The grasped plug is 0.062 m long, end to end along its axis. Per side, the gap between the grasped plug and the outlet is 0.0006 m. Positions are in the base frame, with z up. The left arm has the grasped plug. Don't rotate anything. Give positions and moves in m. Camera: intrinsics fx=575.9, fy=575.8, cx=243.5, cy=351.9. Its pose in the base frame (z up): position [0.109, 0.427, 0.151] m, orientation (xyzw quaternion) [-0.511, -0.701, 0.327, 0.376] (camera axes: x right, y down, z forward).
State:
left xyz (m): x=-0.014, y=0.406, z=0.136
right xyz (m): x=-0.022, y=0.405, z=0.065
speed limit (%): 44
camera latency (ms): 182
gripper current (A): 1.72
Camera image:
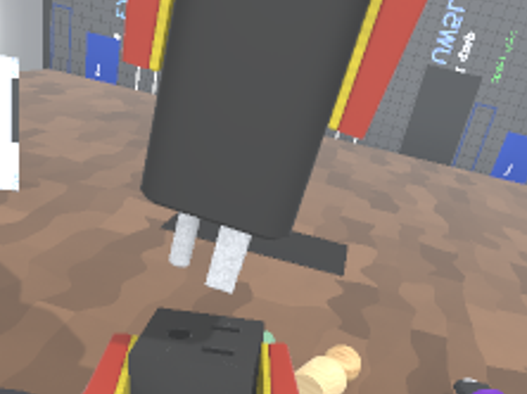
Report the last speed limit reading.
44%

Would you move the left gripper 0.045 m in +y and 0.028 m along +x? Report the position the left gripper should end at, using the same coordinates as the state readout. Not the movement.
x=0.014, y=0.451, z=0.136
